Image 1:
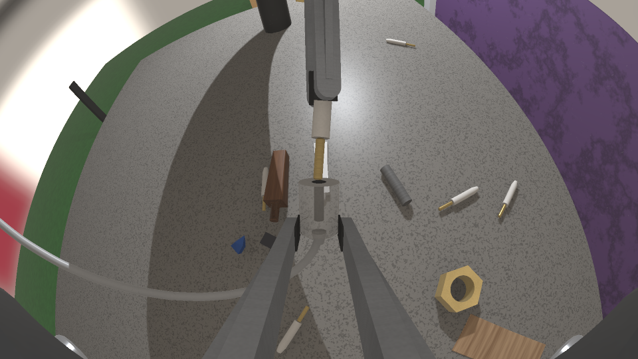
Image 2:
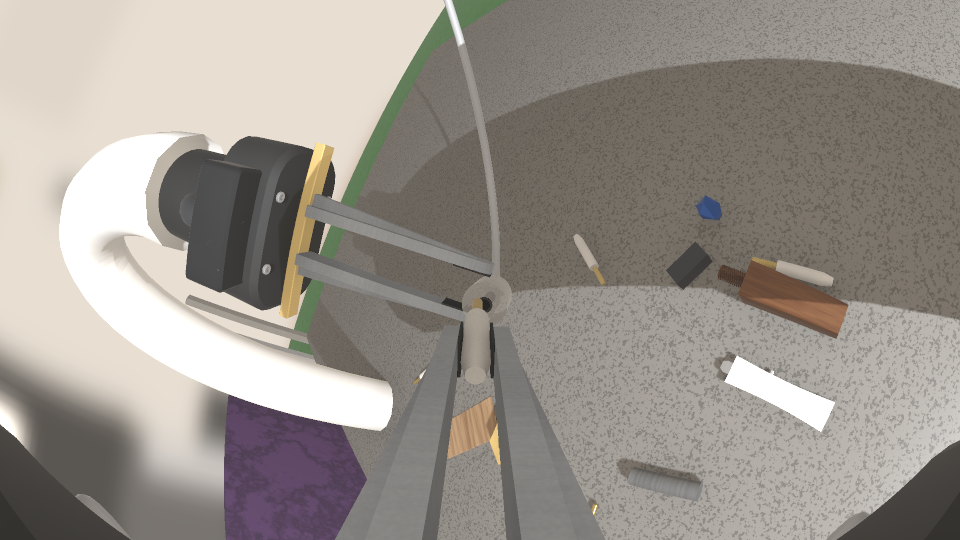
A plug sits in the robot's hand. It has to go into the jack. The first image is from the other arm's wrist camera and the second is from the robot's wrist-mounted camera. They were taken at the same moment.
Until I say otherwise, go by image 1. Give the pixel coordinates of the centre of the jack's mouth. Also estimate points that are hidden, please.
(318, 181)

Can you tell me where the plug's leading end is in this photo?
(317, 179)

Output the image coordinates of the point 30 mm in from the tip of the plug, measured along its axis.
(322, 111)

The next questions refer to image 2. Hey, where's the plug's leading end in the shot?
(477, 302)

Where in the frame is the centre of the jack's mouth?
(484, 305)

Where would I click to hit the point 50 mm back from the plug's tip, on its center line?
(475, 363)

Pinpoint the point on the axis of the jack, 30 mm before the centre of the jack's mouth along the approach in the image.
(469, 325)

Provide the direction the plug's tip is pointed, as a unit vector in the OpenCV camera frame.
[0.00, -0.23, 0.97]

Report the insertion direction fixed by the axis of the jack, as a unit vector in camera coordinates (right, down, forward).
[0.16, -0.11, 0.98]

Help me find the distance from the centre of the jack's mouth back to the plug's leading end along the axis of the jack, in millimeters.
1.5 mm

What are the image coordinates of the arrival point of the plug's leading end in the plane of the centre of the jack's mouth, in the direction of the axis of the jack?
(478, 301)

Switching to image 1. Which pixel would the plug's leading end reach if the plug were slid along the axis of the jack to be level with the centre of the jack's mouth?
(317, 183)

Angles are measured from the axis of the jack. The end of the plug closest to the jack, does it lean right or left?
It leans left.

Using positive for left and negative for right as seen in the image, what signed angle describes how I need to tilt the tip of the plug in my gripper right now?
-4°

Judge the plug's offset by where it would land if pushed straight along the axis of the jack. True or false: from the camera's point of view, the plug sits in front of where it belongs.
True

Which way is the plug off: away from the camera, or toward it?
toward

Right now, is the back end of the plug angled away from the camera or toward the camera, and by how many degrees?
Away from the camera, 11 degrees

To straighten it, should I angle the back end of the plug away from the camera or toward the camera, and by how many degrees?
Toward the camera, 11 degrees

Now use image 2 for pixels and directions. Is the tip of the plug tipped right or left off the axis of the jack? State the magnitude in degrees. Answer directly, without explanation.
left, 9°
